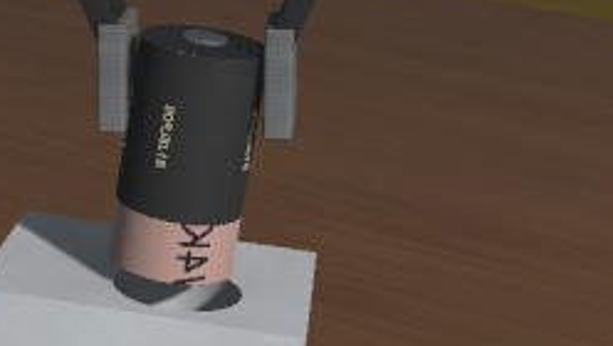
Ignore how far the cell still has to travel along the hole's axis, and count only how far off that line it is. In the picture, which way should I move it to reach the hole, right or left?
right
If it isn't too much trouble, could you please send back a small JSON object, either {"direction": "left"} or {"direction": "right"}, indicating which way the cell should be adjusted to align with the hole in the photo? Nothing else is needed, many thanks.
{"direction": "right"}
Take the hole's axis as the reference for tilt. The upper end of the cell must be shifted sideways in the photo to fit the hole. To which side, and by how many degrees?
Left, 3°
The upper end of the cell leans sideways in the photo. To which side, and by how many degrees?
Right, 3°
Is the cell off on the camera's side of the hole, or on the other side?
the other side
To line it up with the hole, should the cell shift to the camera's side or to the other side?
the camera's side
